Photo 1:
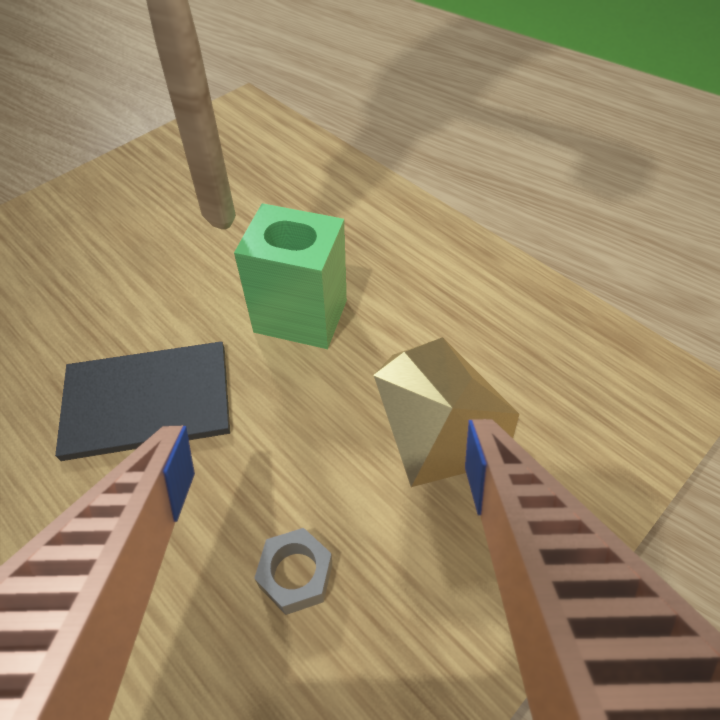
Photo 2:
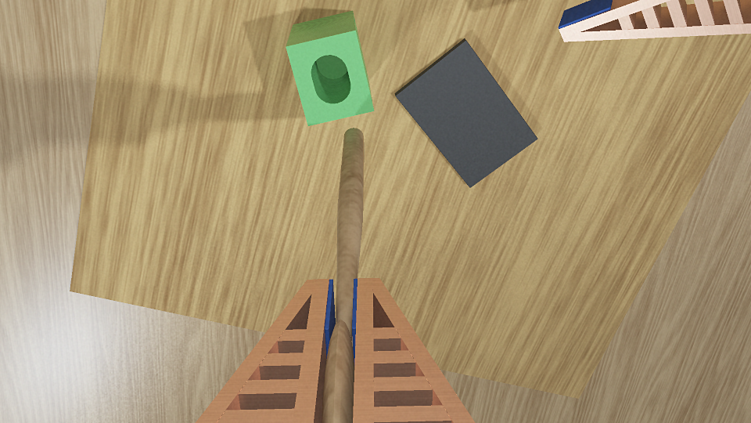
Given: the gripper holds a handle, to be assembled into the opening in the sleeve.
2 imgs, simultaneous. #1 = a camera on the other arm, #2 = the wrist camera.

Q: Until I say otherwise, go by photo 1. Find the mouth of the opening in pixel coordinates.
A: (290,235)
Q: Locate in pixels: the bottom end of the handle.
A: (220,224)
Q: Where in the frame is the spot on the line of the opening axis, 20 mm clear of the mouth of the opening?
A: (283,186)
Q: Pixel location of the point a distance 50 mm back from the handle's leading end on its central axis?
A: (184,73)
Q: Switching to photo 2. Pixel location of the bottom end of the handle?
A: (354,139)
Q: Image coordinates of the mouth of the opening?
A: (331,79)
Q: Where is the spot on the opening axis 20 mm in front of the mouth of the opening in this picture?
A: (330,95)
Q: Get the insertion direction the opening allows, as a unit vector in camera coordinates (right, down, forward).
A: [-0.06, -0.44, 0.90]
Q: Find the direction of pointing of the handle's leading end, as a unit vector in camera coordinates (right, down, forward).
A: [-0.01, -0.47, 0.89]
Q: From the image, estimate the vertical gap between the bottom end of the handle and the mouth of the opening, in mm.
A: 2 mm
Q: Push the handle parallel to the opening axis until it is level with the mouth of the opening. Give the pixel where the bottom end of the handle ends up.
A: (354,137)
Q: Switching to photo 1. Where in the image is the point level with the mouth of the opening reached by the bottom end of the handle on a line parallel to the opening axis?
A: (221,228)
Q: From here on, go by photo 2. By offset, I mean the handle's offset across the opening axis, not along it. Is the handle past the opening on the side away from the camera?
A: Yes
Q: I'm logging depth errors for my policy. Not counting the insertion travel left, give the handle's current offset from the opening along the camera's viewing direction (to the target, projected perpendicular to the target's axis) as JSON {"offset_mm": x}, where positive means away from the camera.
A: {"offset_mm": 22}
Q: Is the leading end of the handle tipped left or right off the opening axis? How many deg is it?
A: right, 3°
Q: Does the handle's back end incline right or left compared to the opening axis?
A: left
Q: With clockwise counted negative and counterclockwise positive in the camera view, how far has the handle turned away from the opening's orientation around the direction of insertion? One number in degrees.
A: -11°
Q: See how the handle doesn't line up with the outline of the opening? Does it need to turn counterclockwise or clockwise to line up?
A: counterclockwise
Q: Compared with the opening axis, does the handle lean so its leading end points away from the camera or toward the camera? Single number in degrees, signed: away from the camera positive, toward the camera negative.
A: -2
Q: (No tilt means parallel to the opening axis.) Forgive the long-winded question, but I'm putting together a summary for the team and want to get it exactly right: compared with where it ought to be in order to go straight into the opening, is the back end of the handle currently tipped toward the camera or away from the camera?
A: Away
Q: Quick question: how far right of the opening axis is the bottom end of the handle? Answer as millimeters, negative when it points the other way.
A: 8
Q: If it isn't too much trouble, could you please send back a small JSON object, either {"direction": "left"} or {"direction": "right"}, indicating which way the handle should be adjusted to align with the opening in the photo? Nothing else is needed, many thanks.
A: {"direction": "left"}
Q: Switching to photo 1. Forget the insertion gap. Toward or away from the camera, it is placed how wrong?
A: Too far away from the camera
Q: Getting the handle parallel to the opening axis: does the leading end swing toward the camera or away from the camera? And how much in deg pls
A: away, 3°
